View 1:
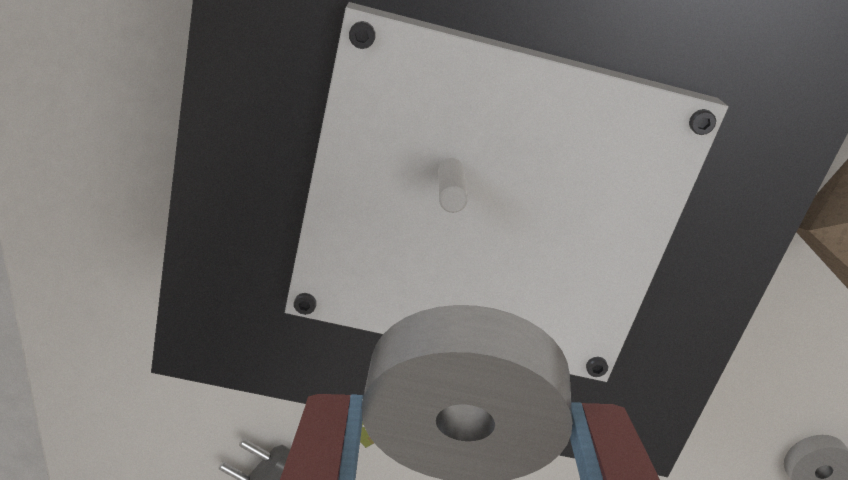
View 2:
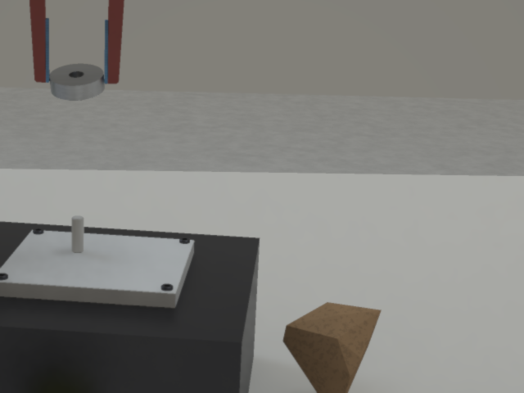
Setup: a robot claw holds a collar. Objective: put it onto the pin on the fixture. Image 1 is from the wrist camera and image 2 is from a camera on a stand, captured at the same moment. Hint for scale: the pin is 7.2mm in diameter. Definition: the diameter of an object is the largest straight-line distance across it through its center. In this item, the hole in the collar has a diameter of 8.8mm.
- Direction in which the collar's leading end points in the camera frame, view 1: [0.11, -0.64, 0.76]
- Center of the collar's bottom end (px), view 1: (469, 374)

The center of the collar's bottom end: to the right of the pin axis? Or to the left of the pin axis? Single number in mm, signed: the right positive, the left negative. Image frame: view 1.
0.4

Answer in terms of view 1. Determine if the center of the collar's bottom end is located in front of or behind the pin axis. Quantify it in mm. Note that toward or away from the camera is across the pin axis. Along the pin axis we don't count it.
3.3 mm in front
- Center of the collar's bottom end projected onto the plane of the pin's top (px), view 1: (454, 188)
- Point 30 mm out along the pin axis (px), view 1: (457, 255)
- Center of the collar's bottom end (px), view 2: (77, 89)
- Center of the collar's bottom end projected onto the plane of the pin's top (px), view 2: (77, 215)
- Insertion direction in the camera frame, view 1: [0.01, -0.44, 0.90]

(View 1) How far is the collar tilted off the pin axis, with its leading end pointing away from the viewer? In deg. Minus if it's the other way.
-13

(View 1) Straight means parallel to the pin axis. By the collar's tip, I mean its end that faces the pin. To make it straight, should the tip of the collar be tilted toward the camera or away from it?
The tip should be tilted 13° away from the camera.
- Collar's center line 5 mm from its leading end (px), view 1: (467, 399)
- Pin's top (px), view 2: (77, 217)
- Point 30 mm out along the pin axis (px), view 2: (77, 168)
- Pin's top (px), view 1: (453, 200)
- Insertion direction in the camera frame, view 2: [-0.05, 0.96, 0.28]
